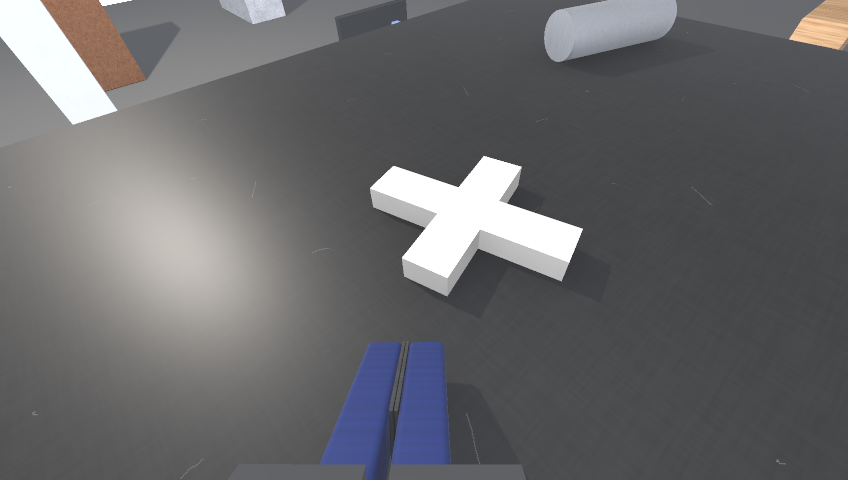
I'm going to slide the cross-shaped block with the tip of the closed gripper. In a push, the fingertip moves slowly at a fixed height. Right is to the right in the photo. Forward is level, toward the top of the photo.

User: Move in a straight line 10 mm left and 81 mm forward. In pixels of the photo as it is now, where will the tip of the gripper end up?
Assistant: [392, 193]

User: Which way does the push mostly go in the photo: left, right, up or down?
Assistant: up

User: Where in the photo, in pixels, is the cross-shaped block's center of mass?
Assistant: [467, 217]

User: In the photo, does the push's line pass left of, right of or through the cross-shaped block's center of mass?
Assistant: Left of it

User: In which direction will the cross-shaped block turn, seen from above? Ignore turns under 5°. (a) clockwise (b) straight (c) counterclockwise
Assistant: a

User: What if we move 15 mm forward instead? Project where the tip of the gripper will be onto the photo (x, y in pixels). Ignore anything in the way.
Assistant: [408, 317]

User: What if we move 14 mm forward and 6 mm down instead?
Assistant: [409, 327]

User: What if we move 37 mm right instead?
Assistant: [523, 357]

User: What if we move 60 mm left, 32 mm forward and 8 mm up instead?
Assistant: [244, 268]
